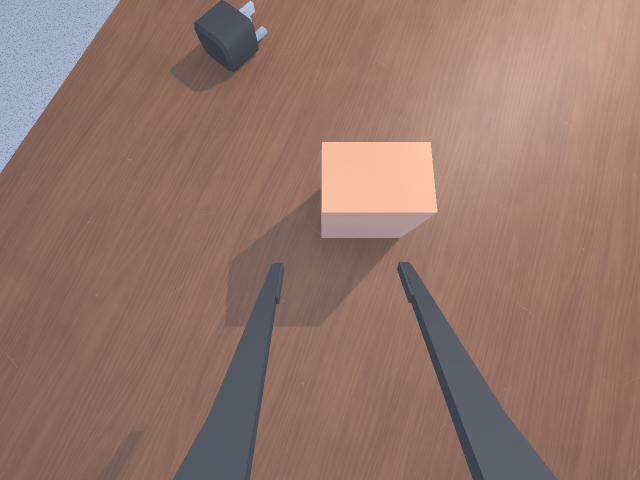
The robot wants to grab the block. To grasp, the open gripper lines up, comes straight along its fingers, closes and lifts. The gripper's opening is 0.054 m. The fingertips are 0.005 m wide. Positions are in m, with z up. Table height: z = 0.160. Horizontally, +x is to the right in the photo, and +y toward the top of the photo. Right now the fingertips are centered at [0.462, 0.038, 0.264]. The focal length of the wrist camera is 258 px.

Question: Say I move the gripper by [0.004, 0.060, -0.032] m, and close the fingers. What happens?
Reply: A finger hits the block on the way in.

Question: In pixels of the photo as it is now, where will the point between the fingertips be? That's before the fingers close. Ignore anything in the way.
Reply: [341, 176]

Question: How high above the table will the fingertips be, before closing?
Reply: 0.072 m

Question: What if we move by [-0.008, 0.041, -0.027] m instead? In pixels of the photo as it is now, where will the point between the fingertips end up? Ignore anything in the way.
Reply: [322, 203]

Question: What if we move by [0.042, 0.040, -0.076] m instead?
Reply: [385, 226]

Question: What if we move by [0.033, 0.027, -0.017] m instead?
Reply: [396, 221]

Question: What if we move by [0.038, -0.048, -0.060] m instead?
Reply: [391, 347]

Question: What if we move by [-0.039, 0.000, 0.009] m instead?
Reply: [252, 263]

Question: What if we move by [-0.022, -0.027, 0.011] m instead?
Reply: [290, 328]

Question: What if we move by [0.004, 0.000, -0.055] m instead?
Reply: [340, 274]

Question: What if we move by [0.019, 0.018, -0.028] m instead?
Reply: [368, 241]
